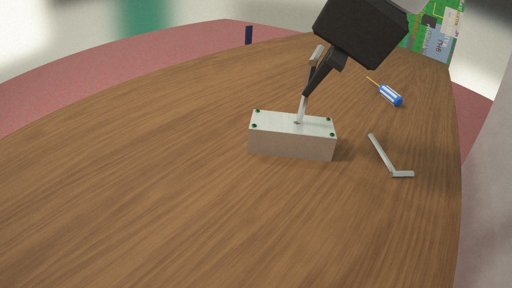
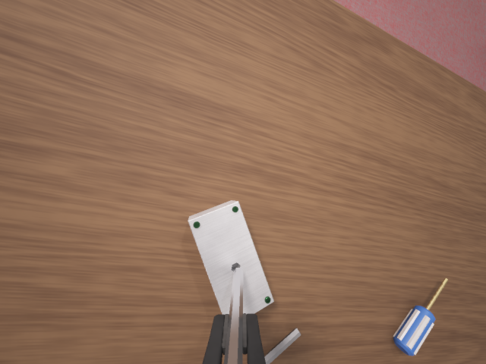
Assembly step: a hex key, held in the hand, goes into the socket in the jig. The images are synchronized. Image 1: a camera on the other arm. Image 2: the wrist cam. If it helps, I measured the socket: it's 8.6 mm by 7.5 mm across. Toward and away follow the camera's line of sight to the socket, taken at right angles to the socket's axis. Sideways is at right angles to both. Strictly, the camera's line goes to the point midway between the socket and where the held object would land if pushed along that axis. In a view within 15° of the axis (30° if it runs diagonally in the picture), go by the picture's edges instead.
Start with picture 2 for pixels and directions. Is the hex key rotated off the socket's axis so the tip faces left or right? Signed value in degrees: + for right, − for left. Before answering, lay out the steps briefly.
Tip at [238, 271]
50 mm back along its center line: [235, 320]
If it were straight, that would be at [258, 307]
The difference has a component of 27.3 px left
At about 1.89 px/mm, that's 27.3 / 1.89 = 14.4 mm
Its back end leans asin(14.4 / 50) = 17° that way, so its tip points right
Final answer: 17
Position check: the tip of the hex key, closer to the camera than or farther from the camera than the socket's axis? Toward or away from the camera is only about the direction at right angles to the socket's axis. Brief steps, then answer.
Picture 2: tip at [238, 271], socket at [235, 267]
Picture 1: tip at [299, 120], socket at [296, 122]
Let g be the gap along the axis, d the offset away from picture 2's camera, and s the offset to the right in picture 2
s ≈ 0.4 mm
In picture 2 it looks 3.7 mm out along the axis: 0.43 g + 0.9 d = 3.7
In picture 1 it looks 2.8 mm out along the axis: 0.87 g + 0.12 d + 0.48 s = 2.8
Solving: g = 2.6 mm, d = 2.9 mm
Final answer: Farther
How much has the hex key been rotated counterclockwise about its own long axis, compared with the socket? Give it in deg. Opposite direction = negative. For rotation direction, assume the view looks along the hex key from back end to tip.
-18
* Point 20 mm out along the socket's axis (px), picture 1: [299, 107]
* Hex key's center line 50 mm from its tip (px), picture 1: [307, 87]
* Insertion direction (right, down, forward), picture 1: [-0.06, 0.81, 0.58]
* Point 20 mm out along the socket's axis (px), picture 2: [241, 278]
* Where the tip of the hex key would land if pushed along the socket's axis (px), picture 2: [237, 270]
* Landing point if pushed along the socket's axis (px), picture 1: [299, 122]
